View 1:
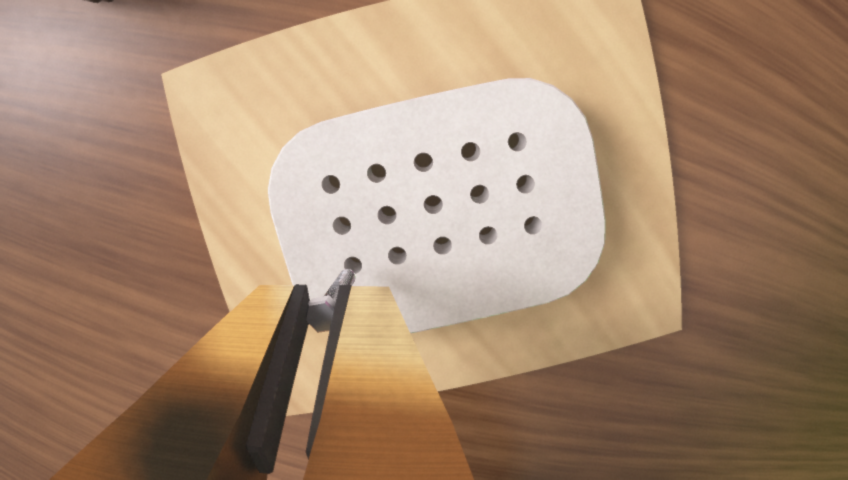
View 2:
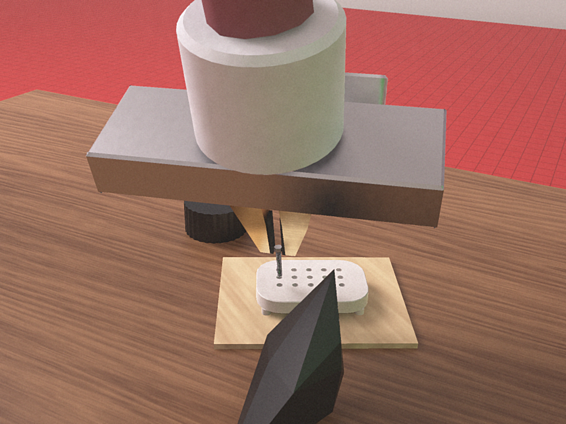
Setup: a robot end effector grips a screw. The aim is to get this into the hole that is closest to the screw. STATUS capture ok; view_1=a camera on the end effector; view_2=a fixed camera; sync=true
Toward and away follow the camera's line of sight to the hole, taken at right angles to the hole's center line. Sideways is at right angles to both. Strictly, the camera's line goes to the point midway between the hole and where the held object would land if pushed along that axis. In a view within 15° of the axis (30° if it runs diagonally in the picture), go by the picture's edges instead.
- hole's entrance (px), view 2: (279, 284)

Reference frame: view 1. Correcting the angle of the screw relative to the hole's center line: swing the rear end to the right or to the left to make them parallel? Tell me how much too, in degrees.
3° right
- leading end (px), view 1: (347, 276)
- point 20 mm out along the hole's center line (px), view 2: (280, 253)

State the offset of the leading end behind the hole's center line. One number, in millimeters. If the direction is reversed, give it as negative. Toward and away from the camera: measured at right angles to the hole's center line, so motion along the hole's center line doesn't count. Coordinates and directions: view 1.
0.1
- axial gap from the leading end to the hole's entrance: 6.2 mm
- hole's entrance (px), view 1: (352, 265)
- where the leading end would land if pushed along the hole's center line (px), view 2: (279, 285)
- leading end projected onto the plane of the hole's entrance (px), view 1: (352, 265)
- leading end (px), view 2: (279, 275)
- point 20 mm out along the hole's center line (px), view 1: (334, 306)
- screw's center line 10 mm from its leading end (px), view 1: (334, 297)
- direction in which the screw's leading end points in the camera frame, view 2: [0.05, 0.90, 0.44]
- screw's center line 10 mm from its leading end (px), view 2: (278, 259)

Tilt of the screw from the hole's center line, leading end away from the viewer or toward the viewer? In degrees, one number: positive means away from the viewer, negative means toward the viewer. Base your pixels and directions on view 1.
-2

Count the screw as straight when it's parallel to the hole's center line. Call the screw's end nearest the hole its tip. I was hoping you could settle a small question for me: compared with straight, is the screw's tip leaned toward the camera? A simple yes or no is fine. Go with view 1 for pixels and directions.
Yes

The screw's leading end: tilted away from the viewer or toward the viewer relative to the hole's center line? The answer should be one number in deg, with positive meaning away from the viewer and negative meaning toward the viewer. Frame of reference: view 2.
-1
